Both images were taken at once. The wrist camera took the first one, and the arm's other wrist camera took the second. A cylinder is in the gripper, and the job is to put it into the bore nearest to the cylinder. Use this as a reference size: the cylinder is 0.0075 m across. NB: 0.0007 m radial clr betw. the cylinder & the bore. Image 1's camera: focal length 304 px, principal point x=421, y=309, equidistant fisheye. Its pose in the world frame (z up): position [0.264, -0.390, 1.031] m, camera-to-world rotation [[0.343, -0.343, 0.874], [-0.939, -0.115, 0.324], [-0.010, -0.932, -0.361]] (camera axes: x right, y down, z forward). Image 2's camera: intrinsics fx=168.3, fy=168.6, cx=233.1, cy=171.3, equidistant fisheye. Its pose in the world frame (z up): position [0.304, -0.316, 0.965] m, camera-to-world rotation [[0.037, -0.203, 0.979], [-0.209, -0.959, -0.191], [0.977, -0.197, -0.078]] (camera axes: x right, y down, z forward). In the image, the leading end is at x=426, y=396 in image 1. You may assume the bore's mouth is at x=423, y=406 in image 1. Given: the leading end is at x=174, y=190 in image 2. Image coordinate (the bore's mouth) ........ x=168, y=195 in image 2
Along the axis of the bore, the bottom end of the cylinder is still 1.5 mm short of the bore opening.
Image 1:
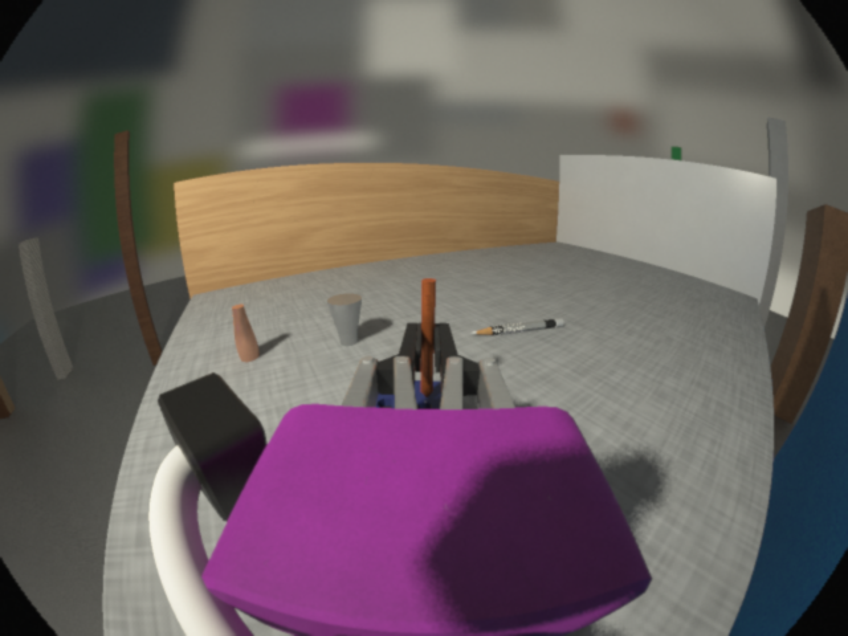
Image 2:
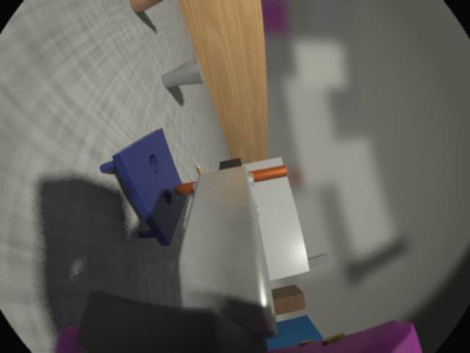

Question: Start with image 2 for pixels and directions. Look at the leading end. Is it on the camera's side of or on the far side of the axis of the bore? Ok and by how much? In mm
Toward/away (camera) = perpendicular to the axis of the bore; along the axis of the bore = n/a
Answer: 7.4 mm to the far side
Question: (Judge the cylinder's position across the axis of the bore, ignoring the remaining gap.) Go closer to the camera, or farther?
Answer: Closer.
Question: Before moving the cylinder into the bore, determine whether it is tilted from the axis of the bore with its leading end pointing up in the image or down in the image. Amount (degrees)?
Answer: 1° up
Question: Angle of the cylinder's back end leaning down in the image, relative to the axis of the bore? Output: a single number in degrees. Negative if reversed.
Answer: 1
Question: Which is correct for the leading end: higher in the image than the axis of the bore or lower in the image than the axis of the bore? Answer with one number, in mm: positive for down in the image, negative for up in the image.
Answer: -2.6
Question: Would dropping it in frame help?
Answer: Yes
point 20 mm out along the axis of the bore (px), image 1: x=423, y=379
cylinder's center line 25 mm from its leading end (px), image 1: x=427, y=362
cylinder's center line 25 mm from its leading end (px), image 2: x=209, y=184
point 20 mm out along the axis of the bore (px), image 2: x=196, y=190
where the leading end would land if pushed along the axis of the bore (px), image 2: x=172, y=191
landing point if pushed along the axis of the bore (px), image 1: x=426, y=398
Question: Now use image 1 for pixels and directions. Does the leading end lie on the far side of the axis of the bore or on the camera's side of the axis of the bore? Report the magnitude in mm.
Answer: 7.6 mm to the far side
